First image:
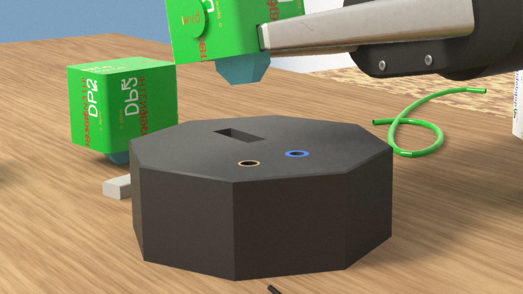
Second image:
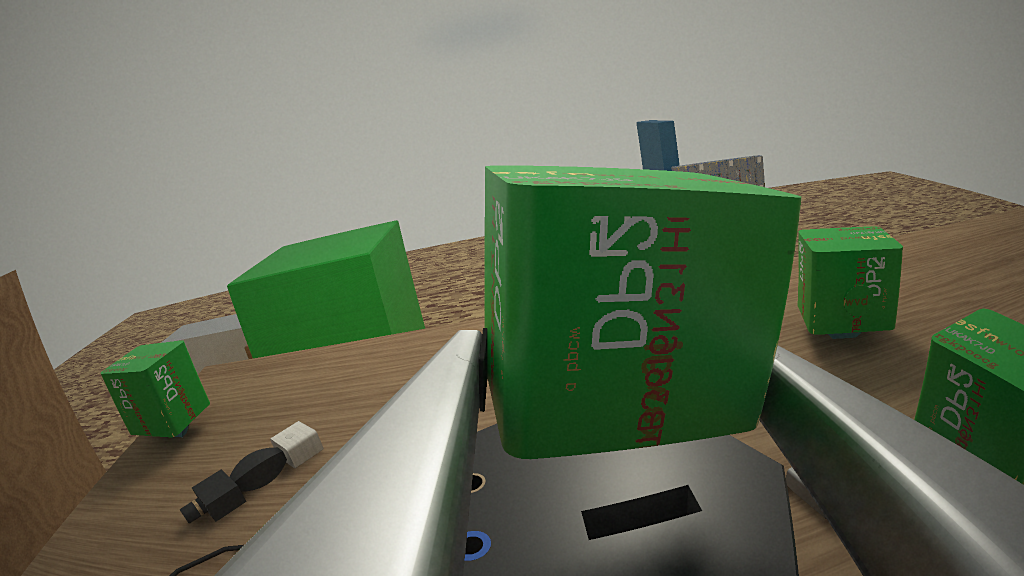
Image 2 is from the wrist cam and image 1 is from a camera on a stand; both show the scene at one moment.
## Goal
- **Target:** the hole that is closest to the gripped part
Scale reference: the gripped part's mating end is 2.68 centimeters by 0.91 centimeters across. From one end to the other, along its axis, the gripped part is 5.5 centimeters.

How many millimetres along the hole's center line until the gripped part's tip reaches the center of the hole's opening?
24.1 mm

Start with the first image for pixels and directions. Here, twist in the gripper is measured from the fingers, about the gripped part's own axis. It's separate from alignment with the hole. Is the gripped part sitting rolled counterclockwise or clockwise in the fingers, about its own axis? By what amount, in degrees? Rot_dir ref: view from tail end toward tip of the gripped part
8° counterclockwise

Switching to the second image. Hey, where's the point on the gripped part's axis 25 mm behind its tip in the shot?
(619, 332)

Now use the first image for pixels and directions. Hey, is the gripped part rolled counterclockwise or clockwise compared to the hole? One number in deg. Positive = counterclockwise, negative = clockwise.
4

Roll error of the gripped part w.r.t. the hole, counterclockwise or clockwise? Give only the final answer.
Counterclockwise

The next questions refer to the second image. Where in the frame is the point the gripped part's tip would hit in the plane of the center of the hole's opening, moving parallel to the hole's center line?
(614, 517)

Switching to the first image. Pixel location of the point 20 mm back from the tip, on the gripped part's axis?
(238, 36)

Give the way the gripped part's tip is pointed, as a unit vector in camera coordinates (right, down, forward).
[0.15, 0.99, 0.09]

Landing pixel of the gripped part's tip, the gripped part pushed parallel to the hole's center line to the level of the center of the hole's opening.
(246, 138)

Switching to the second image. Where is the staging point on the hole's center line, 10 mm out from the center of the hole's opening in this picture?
(639, 482)

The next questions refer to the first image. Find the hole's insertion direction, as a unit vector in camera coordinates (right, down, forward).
[0.02, 0.97, 0.25]

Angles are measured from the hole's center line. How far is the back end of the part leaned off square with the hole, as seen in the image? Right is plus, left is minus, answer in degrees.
-7°

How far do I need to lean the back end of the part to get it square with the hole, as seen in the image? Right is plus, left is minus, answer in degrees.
7°

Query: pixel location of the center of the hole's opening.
(239, 135)

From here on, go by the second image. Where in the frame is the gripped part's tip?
(606, 440)

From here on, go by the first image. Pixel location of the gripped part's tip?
(245, 83)

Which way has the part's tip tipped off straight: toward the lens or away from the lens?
Toward the lens, by 9°.

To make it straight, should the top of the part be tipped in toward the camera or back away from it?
It should be tipped 9 degrees in toward the camera.

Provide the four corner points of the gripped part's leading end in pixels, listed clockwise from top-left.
(231, 85), (239, 83), (259, 81), (251, 82)

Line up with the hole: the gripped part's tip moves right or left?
Left

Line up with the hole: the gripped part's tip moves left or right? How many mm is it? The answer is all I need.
3.3 mm left

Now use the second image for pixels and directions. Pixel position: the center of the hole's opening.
(641, 512)

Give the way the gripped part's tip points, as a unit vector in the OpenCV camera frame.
[-0.02, 0.95, 0.30]

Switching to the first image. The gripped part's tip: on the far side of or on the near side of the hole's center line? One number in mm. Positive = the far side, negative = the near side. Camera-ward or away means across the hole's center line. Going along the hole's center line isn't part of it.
-5.8

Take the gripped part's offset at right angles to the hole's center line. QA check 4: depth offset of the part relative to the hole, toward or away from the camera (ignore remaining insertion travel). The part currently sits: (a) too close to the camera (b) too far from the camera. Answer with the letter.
a
